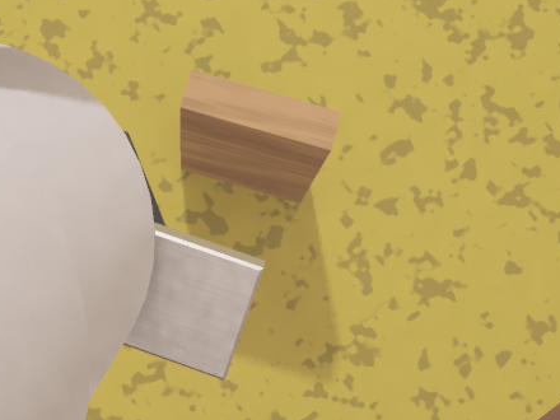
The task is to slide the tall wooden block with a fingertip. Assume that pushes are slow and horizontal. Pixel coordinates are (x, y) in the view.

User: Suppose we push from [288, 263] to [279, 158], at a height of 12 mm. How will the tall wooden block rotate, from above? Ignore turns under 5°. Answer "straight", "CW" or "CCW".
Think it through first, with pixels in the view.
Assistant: In the view, it goes mostly up.
The center of mass is at [251, 143]. Projected to the push's height, it's at [246, 163].
The push's line passes right of the center of mass.
Pushing up, right of the center of mass, turns it counterclockwise.
Answer: CCW
